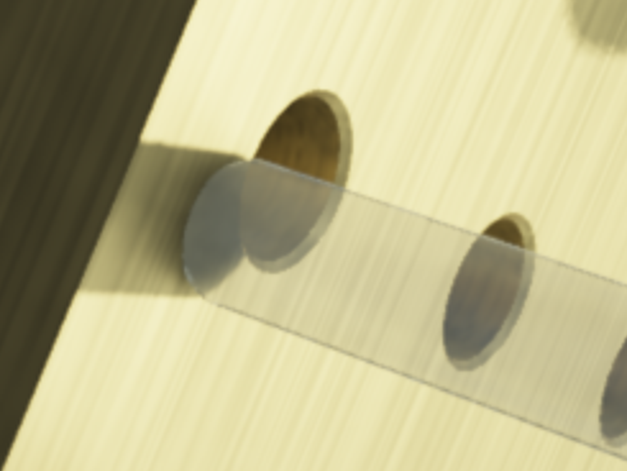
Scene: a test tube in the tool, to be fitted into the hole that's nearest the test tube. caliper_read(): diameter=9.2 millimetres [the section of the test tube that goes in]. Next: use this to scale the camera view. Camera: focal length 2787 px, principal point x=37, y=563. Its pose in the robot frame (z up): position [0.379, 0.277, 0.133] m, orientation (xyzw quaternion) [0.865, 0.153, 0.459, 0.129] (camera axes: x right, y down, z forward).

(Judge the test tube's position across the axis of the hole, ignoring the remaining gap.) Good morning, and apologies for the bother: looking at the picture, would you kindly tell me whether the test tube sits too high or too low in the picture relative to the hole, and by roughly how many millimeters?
Too low, by 4.2 mm
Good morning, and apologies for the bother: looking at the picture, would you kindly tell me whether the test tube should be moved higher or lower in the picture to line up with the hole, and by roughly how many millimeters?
Higher, by 4.2 mm
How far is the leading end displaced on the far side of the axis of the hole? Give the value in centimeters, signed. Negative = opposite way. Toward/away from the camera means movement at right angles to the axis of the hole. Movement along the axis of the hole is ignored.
-0.65
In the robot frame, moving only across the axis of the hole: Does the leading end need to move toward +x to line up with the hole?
yes
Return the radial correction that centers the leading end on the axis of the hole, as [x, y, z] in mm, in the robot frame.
[6.2, 4.7, 0.0]
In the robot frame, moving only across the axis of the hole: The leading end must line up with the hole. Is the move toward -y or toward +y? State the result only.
+y
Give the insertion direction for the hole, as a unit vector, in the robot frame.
[0.00, 0.00, -1.00]
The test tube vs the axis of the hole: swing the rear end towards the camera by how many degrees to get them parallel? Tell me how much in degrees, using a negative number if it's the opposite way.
0
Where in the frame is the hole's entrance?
x=297, y=182
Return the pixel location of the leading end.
x=224, y=227
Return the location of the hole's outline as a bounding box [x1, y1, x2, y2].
[244, 98, 347, 263]
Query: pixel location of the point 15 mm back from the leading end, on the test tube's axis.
x=428, y=301
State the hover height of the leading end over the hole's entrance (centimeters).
0.02
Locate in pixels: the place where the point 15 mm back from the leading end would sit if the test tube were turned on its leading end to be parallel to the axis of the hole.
x=428, y=304
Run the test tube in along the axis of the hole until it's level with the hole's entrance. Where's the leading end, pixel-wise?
x=221, y=226
